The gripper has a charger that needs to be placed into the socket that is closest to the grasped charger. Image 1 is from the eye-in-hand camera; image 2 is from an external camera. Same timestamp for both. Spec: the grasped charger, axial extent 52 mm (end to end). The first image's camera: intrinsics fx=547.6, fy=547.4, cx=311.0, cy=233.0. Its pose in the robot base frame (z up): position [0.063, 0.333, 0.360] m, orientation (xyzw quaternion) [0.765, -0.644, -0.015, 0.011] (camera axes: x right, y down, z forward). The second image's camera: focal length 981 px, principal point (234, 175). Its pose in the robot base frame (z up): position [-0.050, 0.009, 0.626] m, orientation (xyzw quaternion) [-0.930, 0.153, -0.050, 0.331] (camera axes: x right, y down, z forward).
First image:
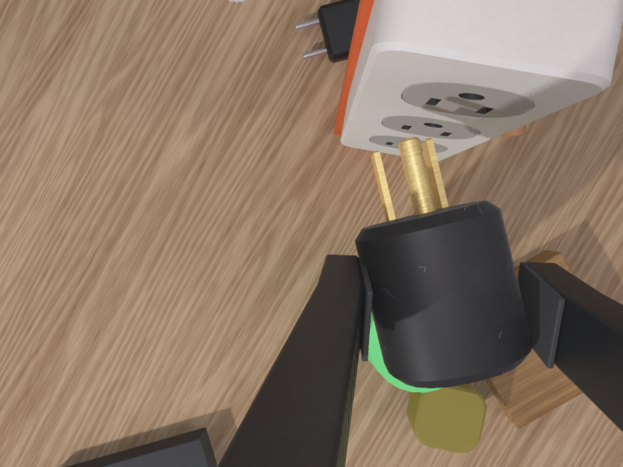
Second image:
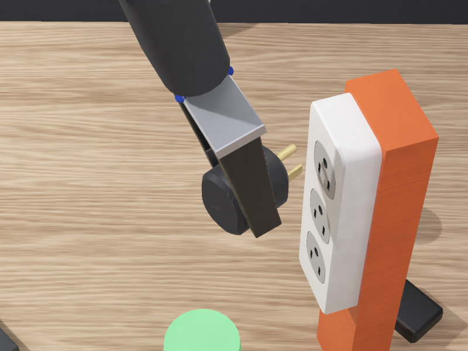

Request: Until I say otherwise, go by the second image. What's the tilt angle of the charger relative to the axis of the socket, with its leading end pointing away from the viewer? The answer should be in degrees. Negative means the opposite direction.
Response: 15

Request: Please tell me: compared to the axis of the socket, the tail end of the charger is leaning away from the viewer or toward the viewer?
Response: Toward

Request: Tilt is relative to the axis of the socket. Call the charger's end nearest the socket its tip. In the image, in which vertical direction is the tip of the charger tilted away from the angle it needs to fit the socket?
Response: Up

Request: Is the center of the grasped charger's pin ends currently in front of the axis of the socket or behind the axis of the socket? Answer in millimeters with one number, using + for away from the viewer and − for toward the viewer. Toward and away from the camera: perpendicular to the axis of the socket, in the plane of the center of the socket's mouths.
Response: 5.1

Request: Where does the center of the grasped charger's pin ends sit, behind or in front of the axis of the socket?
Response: Behind
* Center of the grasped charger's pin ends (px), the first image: (403, 143)
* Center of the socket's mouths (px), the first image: (464, 101)
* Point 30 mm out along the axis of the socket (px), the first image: (441, 227)
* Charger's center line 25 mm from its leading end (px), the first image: (428, 248)
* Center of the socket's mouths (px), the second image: (324, 170)
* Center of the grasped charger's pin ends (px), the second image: (293, 154)
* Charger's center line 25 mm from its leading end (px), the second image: (258, 179)
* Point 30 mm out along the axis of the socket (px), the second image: (270, 185)
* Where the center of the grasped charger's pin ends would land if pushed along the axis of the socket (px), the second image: (315, 149)
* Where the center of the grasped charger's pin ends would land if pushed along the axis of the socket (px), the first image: (413, 89)

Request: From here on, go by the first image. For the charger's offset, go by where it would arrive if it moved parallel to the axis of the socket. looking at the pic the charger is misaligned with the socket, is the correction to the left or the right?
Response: to the right

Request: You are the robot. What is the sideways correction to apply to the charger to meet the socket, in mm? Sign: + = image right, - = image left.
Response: +11.9 mm
